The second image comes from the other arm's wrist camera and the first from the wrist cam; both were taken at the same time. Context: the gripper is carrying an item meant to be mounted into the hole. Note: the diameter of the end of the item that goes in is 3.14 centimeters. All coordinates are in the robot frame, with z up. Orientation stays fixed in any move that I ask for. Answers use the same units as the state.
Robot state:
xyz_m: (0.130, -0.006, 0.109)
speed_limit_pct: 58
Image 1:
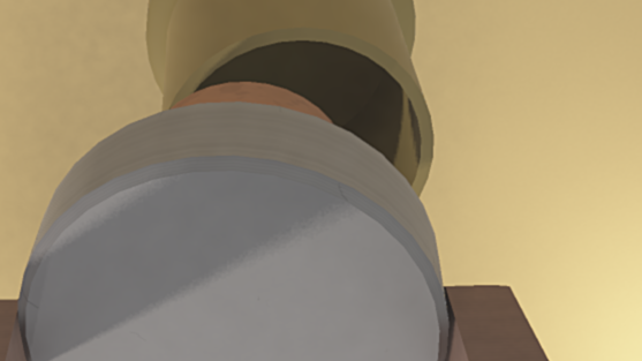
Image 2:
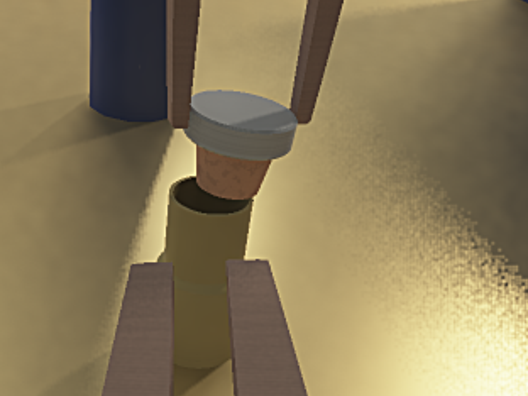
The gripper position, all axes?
(0.130, -0.006, 0.109)
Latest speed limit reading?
58%
